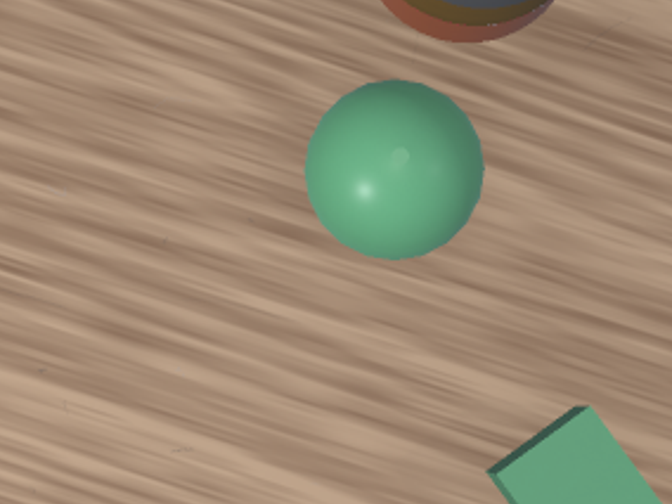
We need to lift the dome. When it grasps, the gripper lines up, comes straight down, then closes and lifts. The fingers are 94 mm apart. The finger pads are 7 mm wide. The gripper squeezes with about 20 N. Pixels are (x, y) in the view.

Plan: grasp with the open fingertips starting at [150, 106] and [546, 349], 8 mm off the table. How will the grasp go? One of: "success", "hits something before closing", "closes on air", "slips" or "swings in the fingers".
slips
